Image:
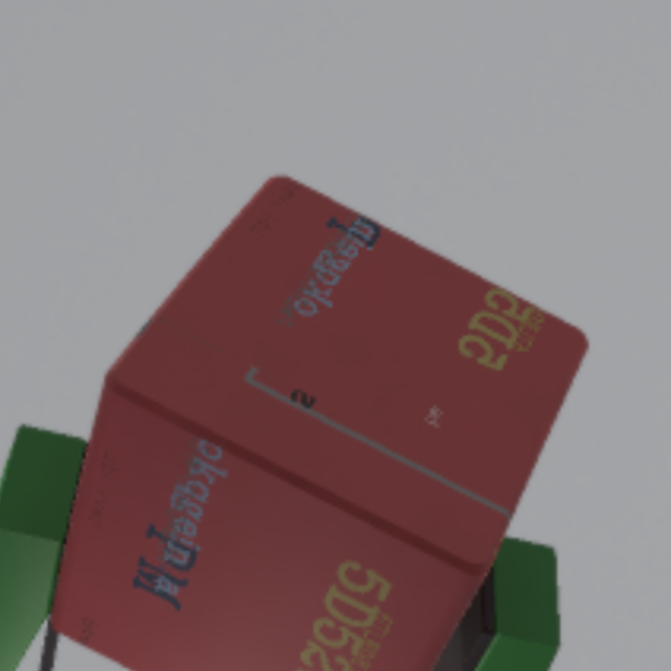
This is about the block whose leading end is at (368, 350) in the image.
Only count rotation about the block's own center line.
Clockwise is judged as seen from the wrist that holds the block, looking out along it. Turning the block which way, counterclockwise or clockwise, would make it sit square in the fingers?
Clockwise

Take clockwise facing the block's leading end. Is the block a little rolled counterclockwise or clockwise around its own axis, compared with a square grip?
Clockwise

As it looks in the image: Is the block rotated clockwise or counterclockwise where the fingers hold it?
Clockwise
